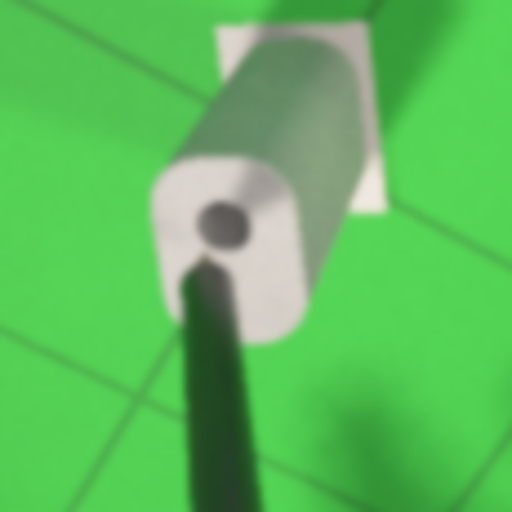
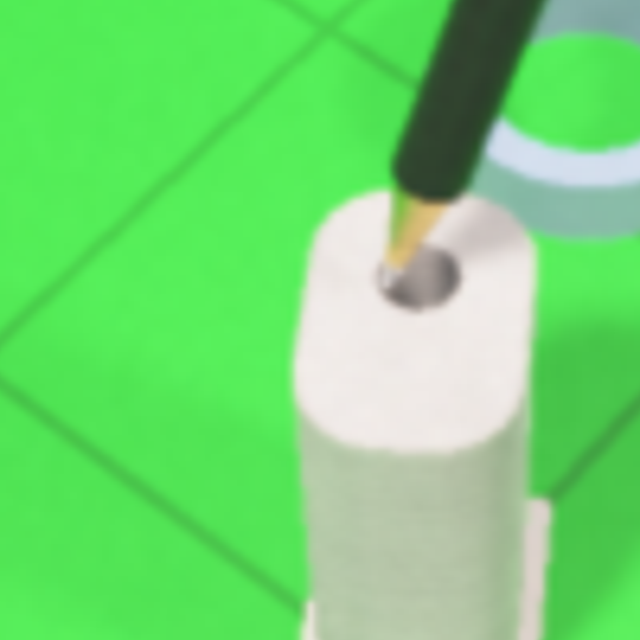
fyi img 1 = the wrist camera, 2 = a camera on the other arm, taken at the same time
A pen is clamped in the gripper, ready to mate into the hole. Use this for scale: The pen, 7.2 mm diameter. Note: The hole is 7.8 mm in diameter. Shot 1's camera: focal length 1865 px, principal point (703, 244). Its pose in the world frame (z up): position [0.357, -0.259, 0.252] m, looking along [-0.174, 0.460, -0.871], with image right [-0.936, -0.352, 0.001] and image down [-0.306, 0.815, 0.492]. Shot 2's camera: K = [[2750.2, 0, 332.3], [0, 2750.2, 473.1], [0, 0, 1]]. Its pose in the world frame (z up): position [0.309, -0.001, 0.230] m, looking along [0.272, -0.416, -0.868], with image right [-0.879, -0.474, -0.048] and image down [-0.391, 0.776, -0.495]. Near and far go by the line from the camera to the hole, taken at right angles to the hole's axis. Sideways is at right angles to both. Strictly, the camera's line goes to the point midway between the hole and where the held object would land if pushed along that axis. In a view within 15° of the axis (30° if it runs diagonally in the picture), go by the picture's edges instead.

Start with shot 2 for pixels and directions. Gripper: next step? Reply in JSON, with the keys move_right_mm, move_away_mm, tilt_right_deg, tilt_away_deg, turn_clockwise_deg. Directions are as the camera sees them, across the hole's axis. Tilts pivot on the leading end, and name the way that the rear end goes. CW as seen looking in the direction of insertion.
{"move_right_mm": 2.9, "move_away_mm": 2.7, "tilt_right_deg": -17, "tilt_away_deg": -4, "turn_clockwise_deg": 0}
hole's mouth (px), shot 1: (223, 226)
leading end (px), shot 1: (204, 254)
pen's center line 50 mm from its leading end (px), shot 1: (216, 389)
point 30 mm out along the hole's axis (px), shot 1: (166, 325)
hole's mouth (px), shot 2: (418, 277)
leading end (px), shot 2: (385, 286)
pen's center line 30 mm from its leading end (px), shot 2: (484, 37)
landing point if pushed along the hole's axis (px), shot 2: (385, 302)
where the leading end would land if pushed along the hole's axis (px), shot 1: (208, 247)
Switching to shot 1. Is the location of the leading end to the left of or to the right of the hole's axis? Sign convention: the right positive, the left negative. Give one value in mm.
0
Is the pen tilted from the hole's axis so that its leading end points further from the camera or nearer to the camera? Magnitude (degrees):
further, 13.8°
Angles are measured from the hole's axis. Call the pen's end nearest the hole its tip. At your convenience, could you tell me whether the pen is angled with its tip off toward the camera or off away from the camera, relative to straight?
Away
